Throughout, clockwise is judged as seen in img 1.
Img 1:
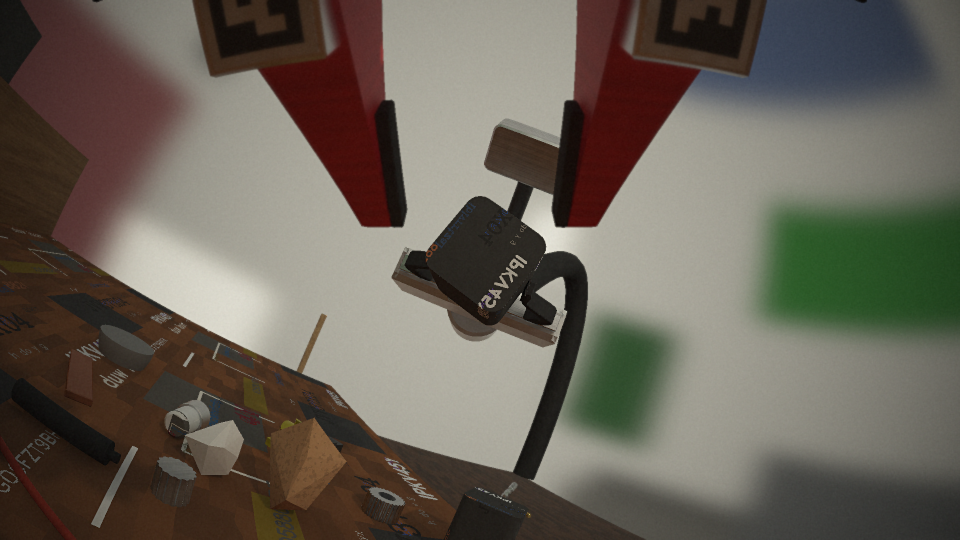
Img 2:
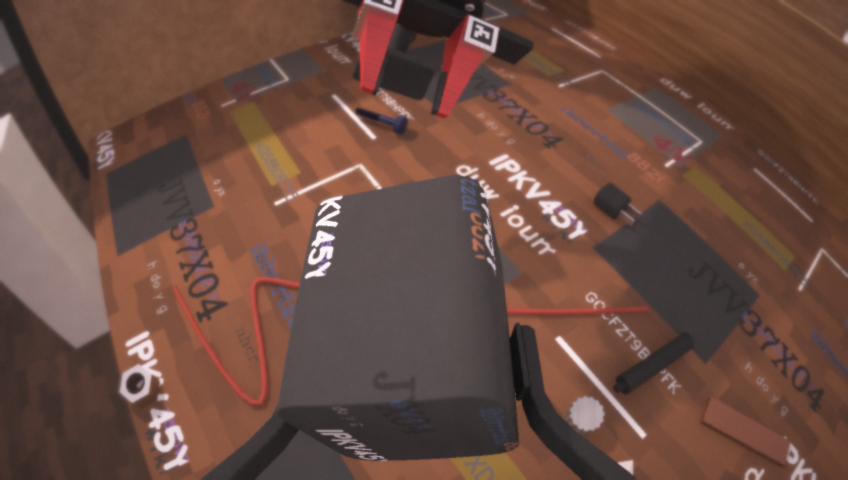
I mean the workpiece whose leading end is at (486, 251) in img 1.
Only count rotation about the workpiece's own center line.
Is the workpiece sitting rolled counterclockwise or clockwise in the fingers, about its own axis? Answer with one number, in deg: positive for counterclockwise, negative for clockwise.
-16
